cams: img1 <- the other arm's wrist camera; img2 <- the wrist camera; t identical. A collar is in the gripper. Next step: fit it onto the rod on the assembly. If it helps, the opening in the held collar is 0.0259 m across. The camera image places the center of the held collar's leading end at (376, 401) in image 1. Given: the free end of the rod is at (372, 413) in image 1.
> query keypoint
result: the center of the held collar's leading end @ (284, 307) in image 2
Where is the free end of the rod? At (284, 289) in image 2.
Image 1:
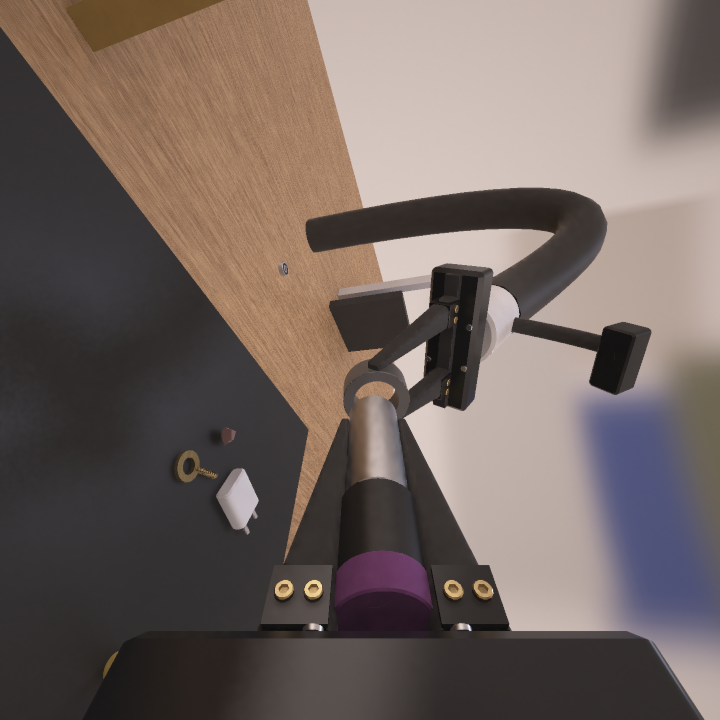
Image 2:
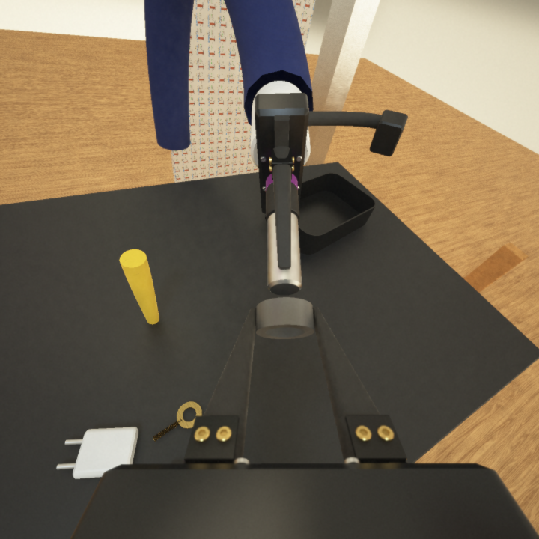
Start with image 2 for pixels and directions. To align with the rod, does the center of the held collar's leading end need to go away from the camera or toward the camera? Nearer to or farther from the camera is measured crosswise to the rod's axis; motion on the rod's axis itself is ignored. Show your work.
Image 2: leading end at (284, 307), rod at (284, 289)
Image 1: leading end at (376, 401), rod at (372, 413)
Let g be the gap along the axis, d the offset away from image 2's camera, and s the offset to the right in image 2
s ≈ -0.8 mm
In image 2 it looks 12.0 mm out along the axis: 0.91 g + 0.41 d = 12.0
In image 1 it looks 2.5 mm across the axis (right is positive): -1.0 d + 0.09 s = 2.5
Solving: g = 14.3 mm, d = -2.6 mm
=> away

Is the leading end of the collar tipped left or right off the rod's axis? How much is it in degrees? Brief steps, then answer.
Leading end at (284, 307)
10 mm back along its center line: (284, 321)
If it were straight, that would be at (284, 321)
The difference has a component of 0.0 px right
At about 1.51 px/mm, that's 0.0 / 1.51 = 0.0 mm
Its rear end leans asin(0.0 / 10) = 0° that way
=> 0°

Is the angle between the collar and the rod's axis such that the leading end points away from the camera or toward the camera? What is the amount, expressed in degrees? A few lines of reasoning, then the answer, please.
If it were straight, the collar would be seen about 69° from end-on
It's seen about 71° from end-on
Its rear end leans 71 - 69 = 2° away from the camera, so its leading end points toward the camera
=> toward, 2°
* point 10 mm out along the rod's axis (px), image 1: (372, 404)
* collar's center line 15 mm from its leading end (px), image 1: (374, 388)
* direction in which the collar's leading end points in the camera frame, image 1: [0.03, 0.42, -0.91]
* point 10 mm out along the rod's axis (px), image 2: (285, 302)
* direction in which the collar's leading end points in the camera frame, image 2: [-0.01, -0.89, 0.45]
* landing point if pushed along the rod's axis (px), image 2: (283, 288)
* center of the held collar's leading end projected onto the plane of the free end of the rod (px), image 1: (377, 415)
